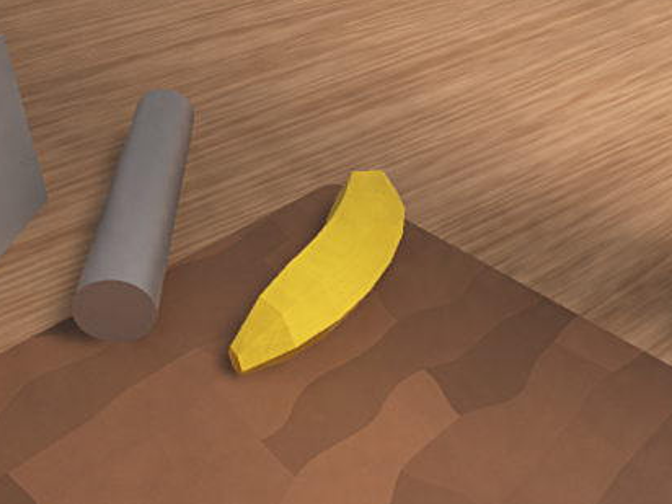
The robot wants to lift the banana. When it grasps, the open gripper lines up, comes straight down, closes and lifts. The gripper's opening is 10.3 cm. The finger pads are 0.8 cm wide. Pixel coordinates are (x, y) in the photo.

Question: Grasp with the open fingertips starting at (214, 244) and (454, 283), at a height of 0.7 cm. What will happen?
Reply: It's held firmly, and lifts cleanly.
